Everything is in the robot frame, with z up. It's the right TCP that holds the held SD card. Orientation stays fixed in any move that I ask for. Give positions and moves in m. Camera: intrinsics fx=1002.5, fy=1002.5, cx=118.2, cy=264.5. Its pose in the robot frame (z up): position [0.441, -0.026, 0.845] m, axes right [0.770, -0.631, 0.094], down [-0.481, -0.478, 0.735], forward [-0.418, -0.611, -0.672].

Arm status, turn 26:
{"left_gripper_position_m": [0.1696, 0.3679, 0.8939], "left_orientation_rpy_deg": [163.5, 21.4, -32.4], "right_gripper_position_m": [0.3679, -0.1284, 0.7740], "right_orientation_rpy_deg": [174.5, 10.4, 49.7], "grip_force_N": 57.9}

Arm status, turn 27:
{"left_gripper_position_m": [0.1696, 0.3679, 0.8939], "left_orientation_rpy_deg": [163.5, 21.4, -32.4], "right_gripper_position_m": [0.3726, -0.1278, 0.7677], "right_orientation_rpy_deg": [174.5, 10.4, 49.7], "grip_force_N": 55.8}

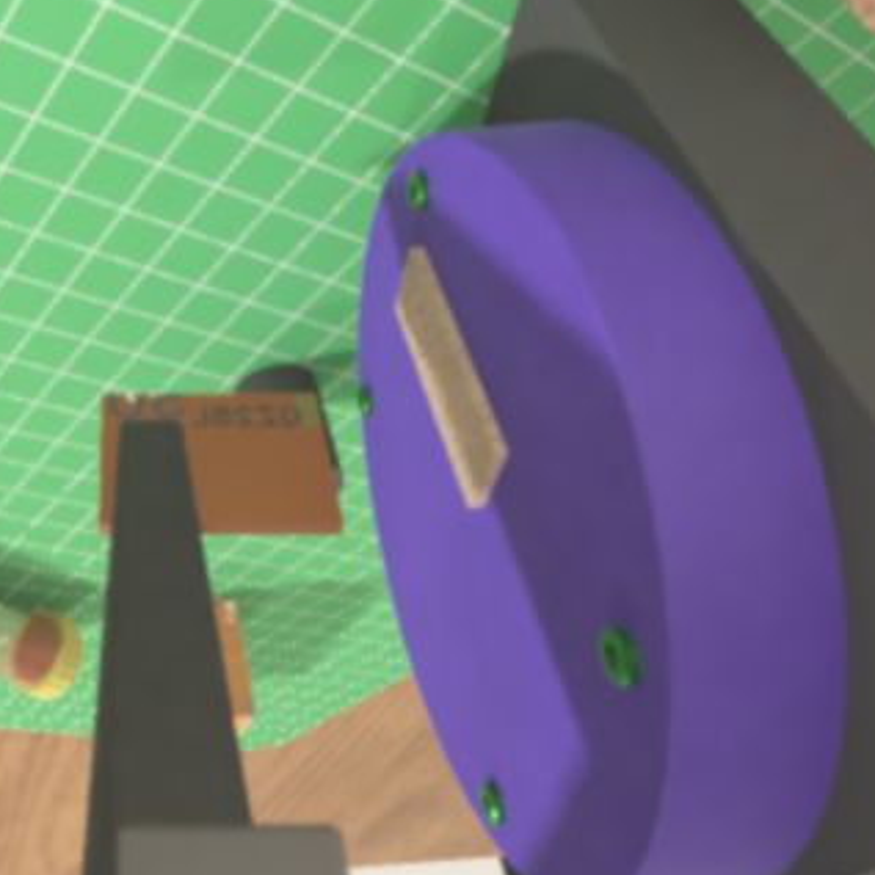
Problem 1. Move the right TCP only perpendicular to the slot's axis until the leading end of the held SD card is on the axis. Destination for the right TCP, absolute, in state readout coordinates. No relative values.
[0.3758, -0.1236, 0.7584]
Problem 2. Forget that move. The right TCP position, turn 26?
[0.3679, -0.1284, 0.7740]
